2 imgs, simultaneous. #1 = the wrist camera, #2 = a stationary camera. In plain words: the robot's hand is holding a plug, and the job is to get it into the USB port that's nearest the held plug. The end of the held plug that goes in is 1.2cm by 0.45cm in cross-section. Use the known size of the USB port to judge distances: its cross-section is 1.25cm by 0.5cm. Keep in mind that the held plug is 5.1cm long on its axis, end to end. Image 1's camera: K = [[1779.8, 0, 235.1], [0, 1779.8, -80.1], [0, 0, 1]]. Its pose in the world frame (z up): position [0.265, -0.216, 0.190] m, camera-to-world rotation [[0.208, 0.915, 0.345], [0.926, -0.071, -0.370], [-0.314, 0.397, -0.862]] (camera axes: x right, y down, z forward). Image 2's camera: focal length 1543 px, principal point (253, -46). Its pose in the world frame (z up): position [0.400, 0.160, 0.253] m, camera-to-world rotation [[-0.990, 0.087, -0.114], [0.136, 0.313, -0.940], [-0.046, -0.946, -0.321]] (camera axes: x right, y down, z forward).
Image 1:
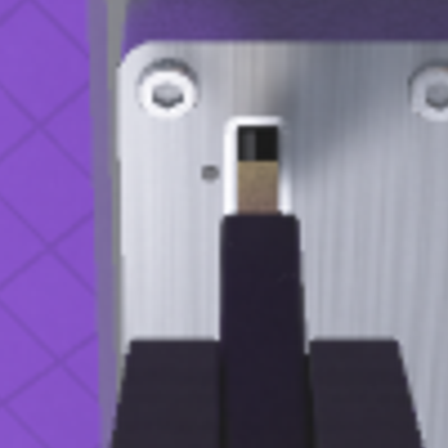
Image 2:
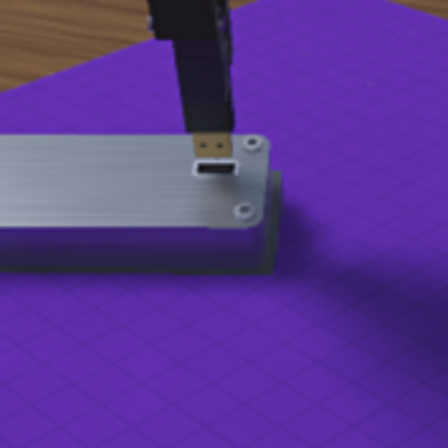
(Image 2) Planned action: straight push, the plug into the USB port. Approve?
Yes. It's lined up and straight, so push it straight in.
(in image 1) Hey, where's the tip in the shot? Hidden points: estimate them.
(257, 206)
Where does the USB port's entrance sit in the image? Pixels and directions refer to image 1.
(257, 172)
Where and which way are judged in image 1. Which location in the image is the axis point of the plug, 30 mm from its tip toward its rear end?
(262, 387)
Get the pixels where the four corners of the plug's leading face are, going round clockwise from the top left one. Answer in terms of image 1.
(237, 159), (278, 160), (276, 252), (236, 252)
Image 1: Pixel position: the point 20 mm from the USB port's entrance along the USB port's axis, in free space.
(260, 279)
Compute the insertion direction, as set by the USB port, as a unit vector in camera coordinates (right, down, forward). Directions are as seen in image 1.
[-0.01, -0.42, 0.91]
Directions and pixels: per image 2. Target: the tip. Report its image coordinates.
(213, 153)
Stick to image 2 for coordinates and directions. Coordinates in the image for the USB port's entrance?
(215, 168)
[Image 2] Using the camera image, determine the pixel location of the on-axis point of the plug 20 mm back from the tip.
(208, 107)
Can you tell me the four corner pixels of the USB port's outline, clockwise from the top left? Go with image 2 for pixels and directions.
(197, 162), (235, 162), (234, 173), (195, 173)
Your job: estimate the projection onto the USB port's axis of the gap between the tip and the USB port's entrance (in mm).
6.8 mm
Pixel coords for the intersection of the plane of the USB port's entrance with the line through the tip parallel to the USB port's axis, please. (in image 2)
(215, 168)
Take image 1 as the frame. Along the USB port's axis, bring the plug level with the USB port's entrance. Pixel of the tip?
(256, 172)
